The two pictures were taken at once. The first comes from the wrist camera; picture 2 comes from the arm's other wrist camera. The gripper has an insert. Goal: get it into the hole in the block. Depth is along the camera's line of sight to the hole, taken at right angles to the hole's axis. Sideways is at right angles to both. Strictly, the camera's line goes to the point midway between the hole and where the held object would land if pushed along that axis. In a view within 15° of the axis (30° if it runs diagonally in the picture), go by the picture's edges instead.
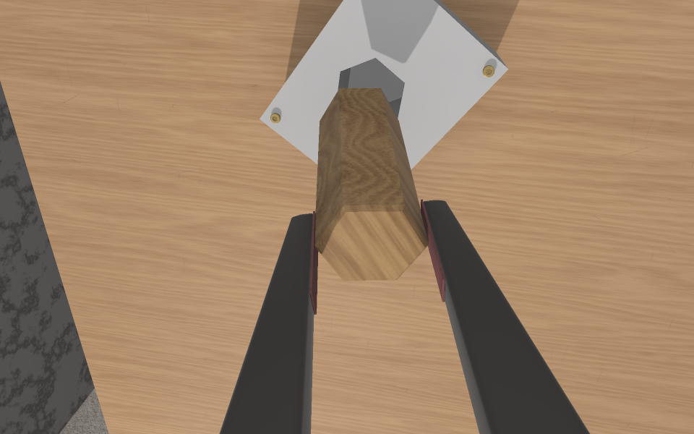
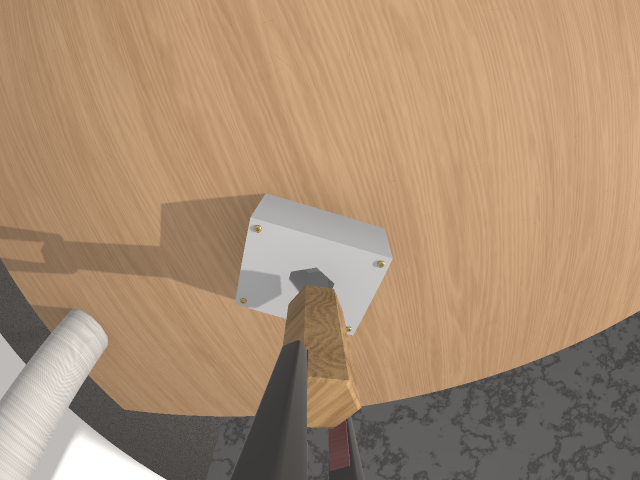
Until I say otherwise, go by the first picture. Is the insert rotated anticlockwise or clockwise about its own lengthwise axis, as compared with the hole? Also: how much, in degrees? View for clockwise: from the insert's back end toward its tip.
Clockwise, 23 degrees
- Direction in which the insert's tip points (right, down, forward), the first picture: [-0.03, -0.62, 0.79]
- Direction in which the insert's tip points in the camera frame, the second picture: [-0.02, -0.28, 0.96]
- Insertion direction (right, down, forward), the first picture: [0.15, -0.48, 0.87]
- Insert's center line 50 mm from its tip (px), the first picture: [366, 191]
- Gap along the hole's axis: 18 mm
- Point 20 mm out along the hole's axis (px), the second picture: [306, 308]
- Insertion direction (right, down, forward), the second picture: [0.06, -0.48, 0.87]
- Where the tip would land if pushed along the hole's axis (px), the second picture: [318, 287]
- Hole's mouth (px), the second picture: [309, 287]

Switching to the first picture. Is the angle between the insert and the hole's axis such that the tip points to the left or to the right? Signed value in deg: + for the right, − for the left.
-13

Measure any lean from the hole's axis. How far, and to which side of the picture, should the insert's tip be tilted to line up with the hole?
13° to the right

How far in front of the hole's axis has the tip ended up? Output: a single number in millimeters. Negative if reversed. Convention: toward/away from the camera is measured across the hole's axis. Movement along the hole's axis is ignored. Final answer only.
-5

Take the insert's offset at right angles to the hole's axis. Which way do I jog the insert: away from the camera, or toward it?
toward
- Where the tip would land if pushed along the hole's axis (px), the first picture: [364, 107]
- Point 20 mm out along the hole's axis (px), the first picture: [363, 108]
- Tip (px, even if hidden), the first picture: [359, 119]
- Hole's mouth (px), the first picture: [369, 95]

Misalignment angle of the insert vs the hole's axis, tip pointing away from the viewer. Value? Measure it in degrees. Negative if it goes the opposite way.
-5

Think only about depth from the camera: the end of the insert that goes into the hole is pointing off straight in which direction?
Toward the camera
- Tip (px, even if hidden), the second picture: [315, 307]

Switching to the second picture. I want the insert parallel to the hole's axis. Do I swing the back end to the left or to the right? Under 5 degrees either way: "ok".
ok

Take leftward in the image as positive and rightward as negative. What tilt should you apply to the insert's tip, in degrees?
-4°

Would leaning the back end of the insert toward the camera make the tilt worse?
Yes
